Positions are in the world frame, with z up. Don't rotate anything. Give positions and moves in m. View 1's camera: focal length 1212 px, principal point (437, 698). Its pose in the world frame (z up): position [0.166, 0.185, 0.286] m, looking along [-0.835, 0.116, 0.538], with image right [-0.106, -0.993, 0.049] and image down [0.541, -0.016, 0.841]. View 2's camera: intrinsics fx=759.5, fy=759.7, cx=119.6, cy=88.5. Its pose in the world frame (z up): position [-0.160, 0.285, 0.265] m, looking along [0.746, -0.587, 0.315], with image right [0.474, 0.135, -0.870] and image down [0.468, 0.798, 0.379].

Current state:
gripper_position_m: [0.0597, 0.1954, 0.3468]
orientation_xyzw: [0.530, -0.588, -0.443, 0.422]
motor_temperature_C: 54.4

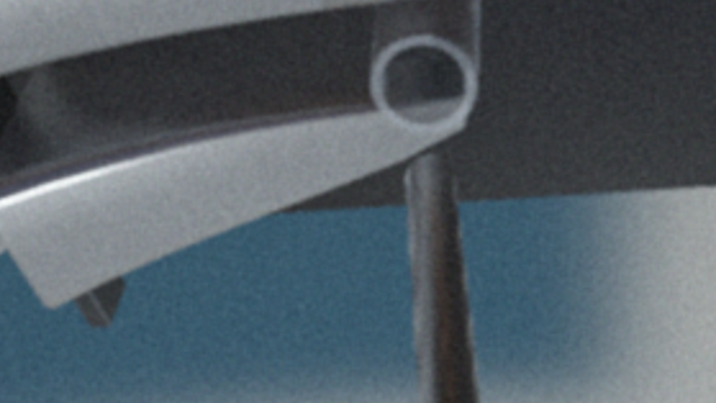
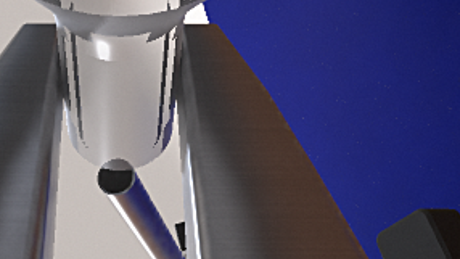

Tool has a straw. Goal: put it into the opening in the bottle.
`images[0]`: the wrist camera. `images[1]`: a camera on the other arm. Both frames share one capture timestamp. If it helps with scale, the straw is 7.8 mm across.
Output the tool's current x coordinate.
0.0597 m
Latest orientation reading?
[0.530, -0.588, -0.443, 0.422]
